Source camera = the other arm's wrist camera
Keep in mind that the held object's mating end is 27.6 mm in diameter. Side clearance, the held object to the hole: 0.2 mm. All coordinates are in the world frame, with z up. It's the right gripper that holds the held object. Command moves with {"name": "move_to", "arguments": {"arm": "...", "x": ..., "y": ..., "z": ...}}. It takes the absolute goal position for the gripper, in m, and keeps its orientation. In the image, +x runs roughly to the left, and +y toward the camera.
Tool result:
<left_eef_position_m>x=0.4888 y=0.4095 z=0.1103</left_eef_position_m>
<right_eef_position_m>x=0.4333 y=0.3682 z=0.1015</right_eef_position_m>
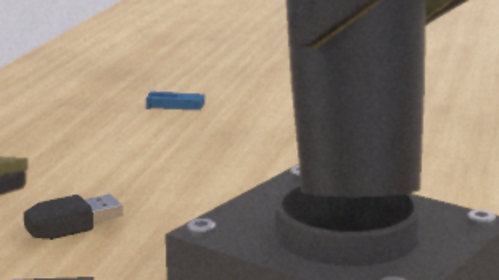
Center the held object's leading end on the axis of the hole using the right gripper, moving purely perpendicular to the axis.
{"name": "move_to", "arguments": {"arm": "right", "x": 0.4359, "y": 0.3633, "z": 0.1015}}
